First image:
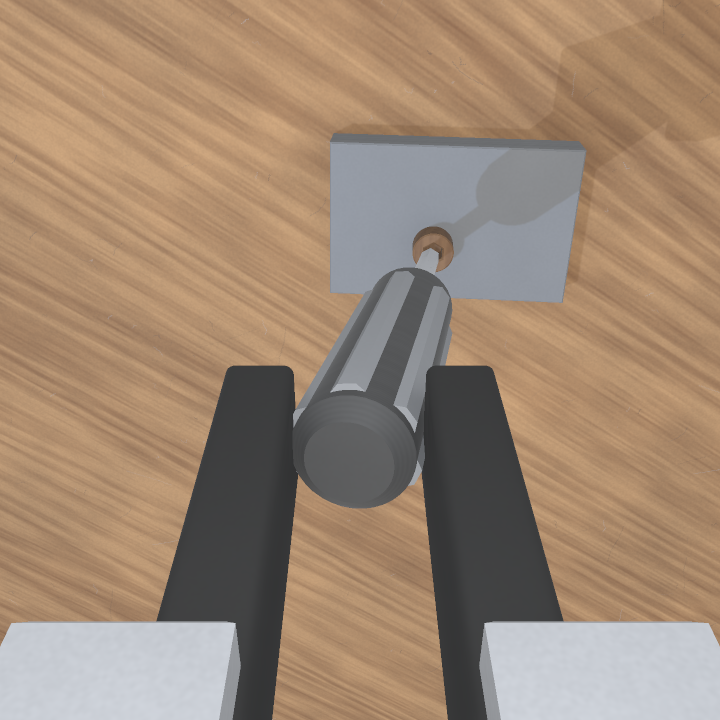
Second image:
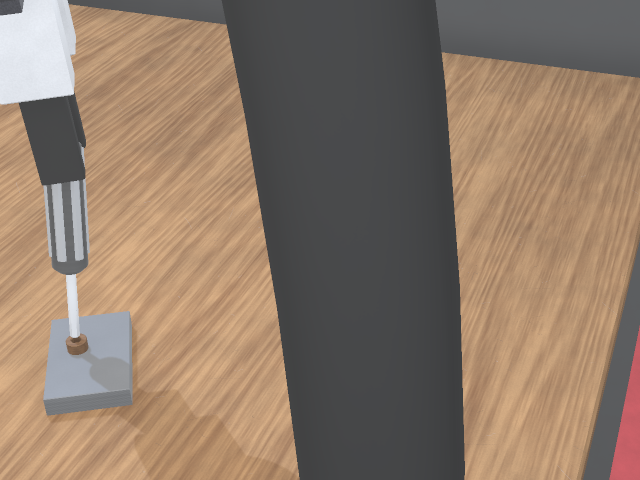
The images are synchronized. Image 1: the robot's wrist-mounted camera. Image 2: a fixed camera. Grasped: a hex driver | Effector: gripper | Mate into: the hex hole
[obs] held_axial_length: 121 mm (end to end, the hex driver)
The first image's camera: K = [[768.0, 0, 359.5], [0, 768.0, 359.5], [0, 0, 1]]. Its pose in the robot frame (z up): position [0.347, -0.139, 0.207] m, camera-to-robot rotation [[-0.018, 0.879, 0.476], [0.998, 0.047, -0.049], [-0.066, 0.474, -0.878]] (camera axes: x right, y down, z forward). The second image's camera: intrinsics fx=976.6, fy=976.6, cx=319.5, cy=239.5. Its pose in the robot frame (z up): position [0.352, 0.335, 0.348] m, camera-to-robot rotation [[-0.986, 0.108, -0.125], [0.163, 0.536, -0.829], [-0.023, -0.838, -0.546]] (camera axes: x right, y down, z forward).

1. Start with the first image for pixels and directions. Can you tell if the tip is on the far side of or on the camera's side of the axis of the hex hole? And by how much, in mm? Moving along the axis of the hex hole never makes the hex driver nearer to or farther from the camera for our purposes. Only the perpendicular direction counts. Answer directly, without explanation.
0.3 mm to the far side

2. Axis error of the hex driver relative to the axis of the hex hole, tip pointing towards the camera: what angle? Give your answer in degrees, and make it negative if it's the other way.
-6

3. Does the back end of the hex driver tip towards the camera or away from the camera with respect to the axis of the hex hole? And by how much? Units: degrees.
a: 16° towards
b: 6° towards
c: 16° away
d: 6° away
b

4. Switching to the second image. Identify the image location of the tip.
(75, 335)

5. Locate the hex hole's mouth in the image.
(76, 339)

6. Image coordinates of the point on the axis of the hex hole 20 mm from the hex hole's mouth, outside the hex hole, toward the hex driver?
(70, 312)

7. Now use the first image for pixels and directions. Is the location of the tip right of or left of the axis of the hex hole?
Left

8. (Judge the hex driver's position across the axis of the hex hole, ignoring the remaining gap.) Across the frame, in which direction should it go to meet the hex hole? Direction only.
right

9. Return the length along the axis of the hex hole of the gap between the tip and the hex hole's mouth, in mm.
2.0

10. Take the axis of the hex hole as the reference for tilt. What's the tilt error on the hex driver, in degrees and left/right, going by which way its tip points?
6° right

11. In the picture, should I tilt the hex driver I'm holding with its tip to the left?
Yes

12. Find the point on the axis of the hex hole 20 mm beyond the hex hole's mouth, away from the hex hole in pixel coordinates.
(434, 279)

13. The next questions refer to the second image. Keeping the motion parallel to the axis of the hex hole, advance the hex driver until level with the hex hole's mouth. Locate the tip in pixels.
(75, 338)

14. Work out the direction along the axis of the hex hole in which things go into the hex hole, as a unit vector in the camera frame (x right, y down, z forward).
[0.02, 0.84, 0.55]

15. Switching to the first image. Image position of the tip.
(430, 257)

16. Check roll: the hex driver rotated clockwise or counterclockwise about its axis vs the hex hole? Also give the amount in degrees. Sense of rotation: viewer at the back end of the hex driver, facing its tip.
1° counterclockwise

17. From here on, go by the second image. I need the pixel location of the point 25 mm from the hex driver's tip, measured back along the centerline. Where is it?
(72, 298)

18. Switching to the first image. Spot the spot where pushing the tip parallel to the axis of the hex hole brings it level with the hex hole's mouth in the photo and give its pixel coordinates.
(430, 254)

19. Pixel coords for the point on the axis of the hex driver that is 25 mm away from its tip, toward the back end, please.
(420, 281)

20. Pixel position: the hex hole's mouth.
(433, 253)

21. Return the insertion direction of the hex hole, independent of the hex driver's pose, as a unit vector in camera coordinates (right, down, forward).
[0.07, -0.47, 0.88]

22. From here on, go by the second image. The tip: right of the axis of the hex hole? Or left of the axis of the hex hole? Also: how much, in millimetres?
0.2 mm left
